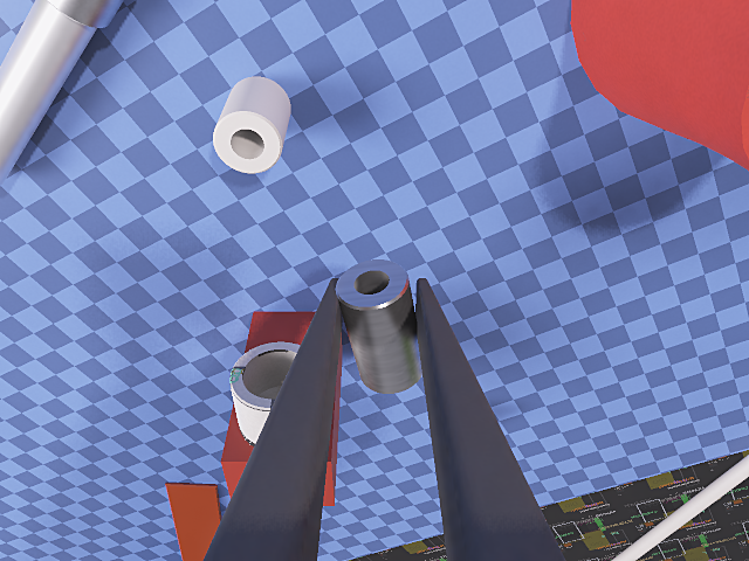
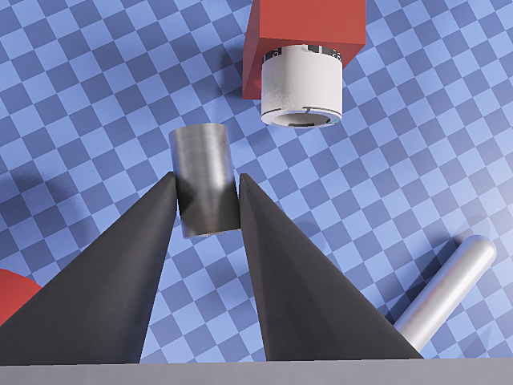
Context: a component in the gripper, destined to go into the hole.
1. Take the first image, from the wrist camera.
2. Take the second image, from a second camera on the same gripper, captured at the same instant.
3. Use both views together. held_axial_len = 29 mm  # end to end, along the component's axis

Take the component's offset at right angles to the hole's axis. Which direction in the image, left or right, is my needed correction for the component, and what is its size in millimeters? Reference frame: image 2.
Right, 29 mm
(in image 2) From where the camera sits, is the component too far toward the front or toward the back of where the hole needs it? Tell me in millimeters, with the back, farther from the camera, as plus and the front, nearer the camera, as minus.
-6 mm
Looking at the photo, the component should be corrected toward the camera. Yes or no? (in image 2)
No
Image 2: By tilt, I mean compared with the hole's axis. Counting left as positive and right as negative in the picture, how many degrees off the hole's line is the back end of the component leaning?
-10.0°
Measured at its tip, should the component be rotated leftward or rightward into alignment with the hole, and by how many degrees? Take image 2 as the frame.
Rightward, 10.0°
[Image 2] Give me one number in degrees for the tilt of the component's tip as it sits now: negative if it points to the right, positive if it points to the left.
+10.0°
